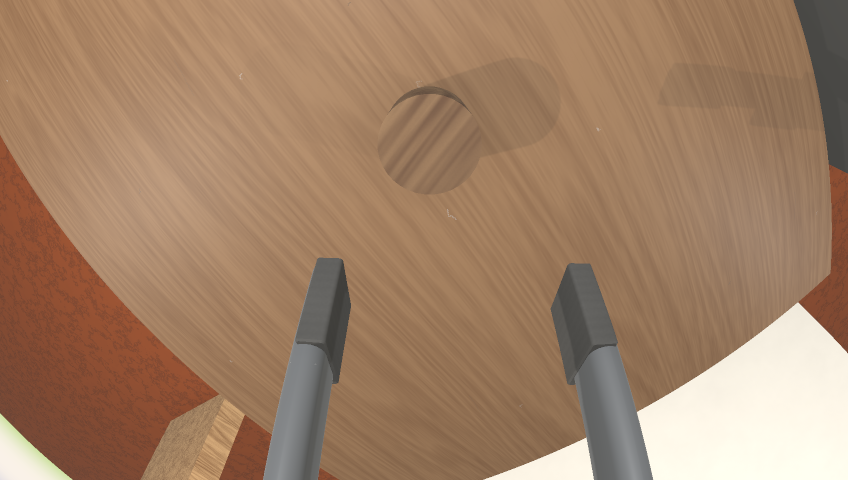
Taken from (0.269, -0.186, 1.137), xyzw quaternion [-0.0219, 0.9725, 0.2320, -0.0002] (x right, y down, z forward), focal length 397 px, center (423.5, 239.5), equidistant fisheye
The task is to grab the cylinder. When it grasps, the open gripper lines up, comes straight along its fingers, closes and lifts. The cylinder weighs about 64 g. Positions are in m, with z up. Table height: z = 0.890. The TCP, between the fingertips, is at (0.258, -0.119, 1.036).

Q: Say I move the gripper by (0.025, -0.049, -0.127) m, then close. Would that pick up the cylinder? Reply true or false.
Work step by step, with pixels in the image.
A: Open fingertips: (344, 84) and (461, 85)
Their height above the table: 0.019 m
Way in: a finger hits the cylinder at (476, 126).
Answer: false
